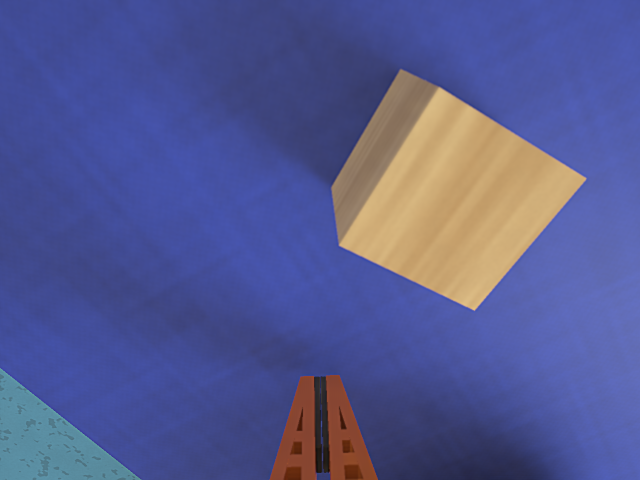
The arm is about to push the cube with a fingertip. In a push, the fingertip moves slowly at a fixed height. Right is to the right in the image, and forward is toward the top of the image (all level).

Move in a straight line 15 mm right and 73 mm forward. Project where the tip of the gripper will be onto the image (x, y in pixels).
(386, 148)

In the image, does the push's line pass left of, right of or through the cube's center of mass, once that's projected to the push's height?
Left of it

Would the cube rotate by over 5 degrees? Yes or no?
Yes
